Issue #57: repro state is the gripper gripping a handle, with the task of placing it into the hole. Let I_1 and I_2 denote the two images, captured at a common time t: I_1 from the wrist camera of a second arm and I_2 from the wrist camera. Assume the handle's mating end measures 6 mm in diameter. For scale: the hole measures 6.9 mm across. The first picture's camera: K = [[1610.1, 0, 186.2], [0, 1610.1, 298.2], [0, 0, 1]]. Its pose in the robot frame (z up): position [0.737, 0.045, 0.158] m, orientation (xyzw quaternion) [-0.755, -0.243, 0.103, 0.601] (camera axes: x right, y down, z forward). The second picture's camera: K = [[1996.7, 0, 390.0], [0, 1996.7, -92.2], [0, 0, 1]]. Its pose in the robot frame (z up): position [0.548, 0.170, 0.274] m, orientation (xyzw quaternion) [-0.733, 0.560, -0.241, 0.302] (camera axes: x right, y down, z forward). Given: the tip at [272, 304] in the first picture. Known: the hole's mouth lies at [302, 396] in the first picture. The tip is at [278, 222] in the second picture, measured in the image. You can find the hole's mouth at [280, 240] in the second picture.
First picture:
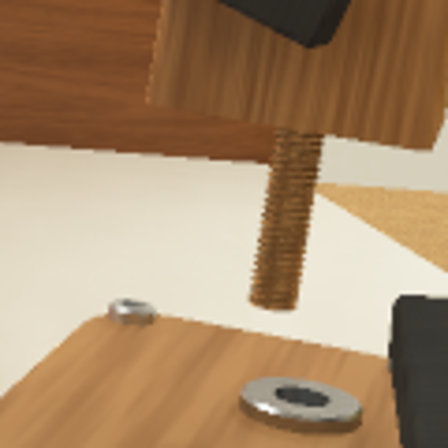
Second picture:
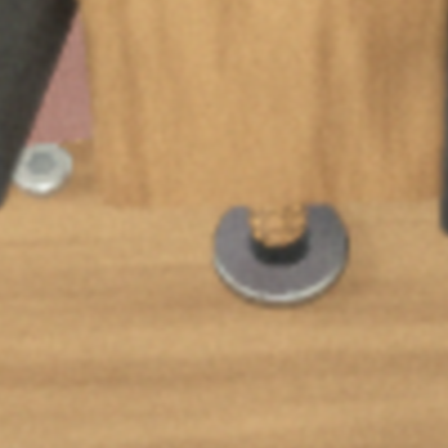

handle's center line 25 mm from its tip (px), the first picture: [306, 92]
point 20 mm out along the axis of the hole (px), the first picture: [329, 231]
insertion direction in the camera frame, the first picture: [-0.14, 0.96, 0.26]
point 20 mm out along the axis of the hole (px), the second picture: [275, 120]
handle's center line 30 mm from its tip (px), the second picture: [270, 19]
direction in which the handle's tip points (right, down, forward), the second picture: [-0.02, 0.72, 0.70]
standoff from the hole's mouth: 10.3 mm
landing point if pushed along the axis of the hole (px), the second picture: [280, 281]
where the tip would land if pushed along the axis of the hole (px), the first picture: [259, 388]
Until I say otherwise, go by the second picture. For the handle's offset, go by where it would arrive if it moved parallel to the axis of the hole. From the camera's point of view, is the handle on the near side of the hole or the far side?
The near side.
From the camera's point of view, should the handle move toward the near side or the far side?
Toward the far side.
